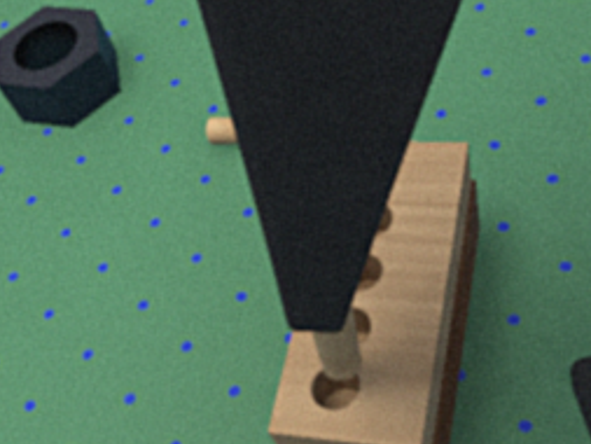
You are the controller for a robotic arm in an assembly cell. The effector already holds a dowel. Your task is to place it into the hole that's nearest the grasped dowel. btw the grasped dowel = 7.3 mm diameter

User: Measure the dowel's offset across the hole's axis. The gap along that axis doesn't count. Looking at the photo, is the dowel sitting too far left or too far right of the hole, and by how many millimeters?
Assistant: Too far right, 2.9 mm
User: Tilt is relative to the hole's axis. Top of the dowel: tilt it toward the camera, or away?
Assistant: Away
